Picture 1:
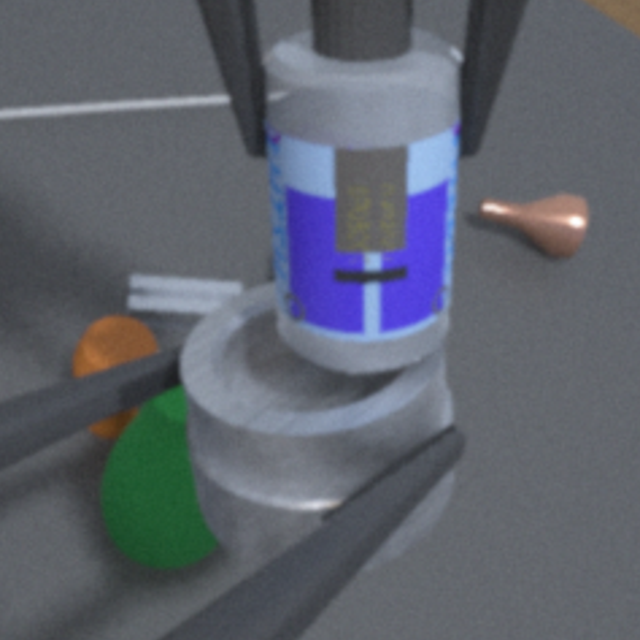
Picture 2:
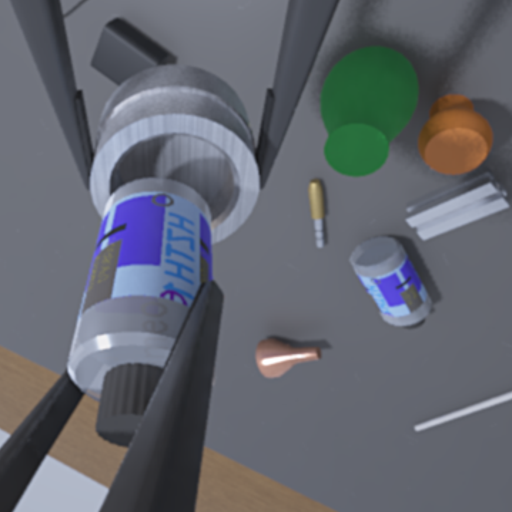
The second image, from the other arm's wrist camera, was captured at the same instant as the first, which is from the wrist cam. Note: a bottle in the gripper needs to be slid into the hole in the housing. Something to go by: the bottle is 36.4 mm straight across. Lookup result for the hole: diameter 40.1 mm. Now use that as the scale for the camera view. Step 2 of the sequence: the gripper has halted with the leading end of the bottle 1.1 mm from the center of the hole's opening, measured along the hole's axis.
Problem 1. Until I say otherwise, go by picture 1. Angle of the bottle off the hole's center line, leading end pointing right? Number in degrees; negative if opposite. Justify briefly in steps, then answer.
Leading end at (362, 326)
50 mm back along its center line: (362, 105)
If it were straight, that would be at (347, 106)
The difference has a component of 14.8 px right
At about 5.29 px/mm, that's 14.8 / 5.29 = 2.8 mm
Its back end leans asin(2.8 / 50) = 3° that way, so its leading end points left
Answer: -3

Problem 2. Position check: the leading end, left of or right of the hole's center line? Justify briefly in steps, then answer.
Leading end at (362, 326), hole at (311, 344)
Gap along the axis ≈ 1.1 mm
Pushed straight in, it lands at (362, 330)
Its miss has a component of 52.0 px right
Scale that way ≈ 4.66 px/mm
Offset = 52.0 / 4.66 = 11.2 mm
Answer: Right

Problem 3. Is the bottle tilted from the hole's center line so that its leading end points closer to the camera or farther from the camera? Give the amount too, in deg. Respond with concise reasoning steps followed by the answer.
Leading end at (362, 326)
50 mm back along its center line: (362, 105)
If it were straight, that would be at (347, 106)
The difference has a component of 0.3 px closer to the camera
At about 1.85 px/mm, that's 0.3 / 1.85 = 0.2 mm
Its back end leans asin(0.2 / 50) = 0° that way
Answer: 0°
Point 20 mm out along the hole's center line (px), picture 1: (303, 262)
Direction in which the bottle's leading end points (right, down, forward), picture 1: [0.02, 0.89, 0.46]
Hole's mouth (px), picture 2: (174, 191)
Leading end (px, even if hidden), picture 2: (158, 216)
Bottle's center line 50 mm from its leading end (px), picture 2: (145, 342)
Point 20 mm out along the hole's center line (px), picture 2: (174, 230)
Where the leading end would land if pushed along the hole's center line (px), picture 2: (158, 214)
